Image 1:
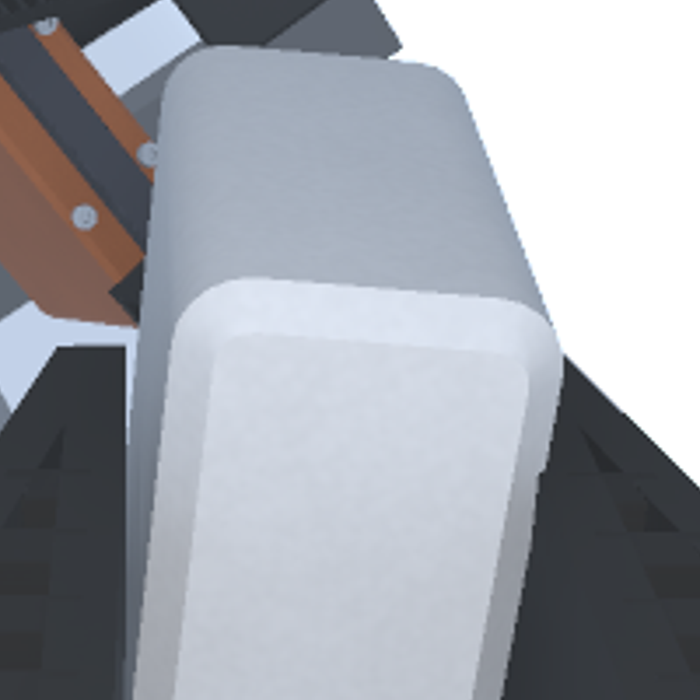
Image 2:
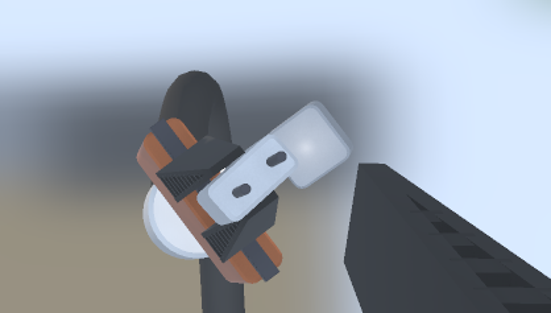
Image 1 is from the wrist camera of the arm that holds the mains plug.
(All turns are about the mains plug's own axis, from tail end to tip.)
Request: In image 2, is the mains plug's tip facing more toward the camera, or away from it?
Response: toward

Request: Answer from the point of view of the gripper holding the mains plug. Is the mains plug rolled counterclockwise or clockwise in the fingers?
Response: clockwise
